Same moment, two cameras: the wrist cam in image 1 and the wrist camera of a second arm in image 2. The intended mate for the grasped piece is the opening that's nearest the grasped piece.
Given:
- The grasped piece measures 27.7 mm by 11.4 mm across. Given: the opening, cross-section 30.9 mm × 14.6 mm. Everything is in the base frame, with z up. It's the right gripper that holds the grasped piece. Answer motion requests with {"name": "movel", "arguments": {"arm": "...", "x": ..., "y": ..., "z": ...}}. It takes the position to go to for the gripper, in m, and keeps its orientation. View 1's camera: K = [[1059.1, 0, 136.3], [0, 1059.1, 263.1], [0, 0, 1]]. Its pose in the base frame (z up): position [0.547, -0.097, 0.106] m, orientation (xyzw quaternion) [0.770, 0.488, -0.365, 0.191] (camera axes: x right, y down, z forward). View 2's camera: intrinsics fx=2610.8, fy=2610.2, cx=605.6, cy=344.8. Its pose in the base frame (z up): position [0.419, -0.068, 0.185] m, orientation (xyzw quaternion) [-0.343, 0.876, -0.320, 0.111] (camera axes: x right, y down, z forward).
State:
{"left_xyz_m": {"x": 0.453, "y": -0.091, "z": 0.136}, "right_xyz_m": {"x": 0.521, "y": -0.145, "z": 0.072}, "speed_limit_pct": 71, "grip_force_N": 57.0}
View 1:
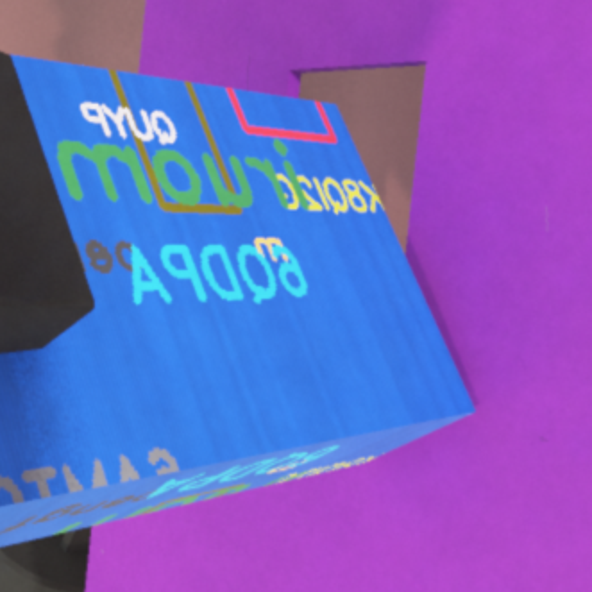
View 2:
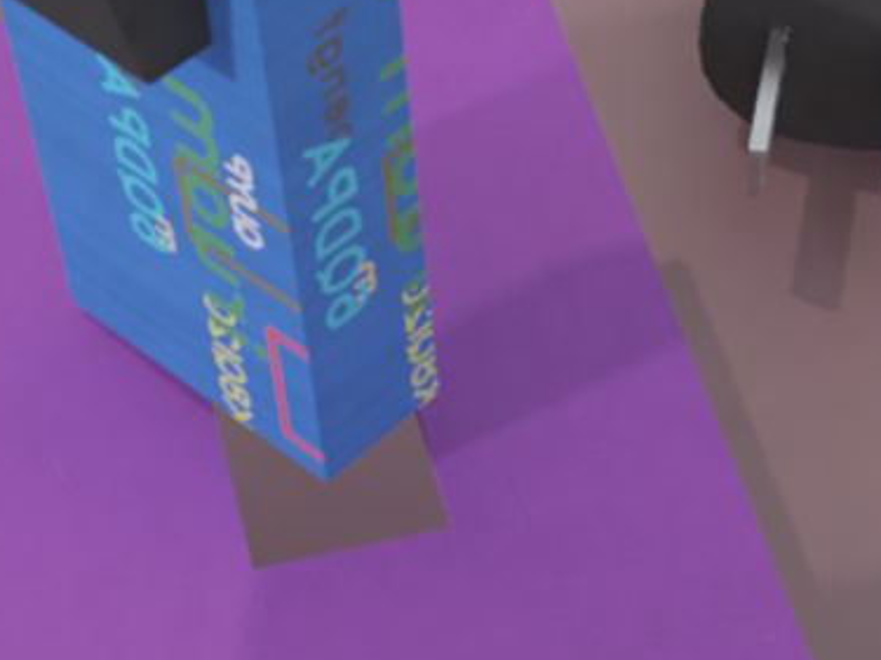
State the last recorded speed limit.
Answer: 71%
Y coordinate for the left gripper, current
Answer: -0.091
